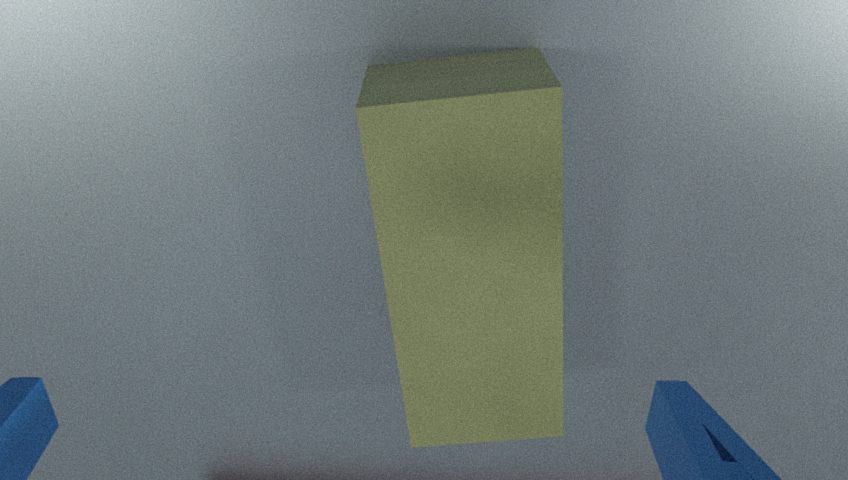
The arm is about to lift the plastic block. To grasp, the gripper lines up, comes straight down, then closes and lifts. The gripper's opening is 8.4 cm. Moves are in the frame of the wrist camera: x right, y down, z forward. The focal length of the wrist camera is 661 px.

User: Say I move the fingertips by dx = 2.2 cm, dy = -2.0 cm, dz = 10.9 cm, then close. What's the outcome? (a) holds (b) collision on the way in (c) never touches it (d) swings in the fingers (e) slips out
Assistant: a
